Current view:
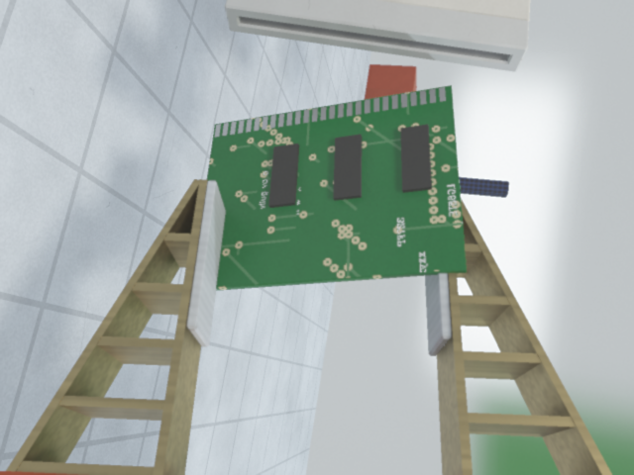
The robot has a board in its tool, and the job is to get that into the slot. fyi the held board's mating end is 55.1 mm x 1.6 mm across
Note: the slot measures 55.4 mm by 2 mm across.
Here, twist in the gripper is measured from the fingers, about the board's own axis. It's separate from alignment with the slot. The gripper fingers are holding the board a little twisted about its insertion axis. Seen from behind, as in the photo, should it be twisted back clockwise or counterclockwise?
Clockwise
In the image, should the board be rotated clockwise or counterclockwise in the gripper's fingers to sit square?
clockwise
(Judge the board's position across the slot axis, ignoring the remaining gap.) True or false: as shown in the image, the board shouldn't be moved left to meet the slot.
True
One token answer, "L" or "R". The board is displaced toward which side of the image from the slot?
L
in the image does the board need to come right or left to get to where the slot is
right
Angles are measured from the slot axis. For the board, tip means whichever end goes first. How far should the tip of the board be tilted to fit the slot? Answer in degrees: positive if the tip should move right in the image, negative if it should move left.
+8°
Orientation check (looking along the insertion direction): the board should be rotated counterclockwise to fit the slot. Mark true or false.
False
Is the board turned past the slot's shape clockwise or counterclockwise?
counterclockwise
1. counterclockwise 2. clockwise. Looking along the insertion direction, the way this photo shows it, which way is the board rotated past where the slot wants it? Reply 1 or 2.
1
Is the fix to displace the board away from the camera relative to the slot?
No
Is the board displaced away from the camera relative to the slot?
Yes
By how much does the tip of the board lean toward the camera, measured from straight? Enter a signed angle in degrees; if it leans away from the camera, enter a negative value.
-4°
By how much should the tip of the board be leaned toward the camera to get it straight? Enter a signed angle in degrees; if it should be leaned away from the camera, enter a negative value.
4°
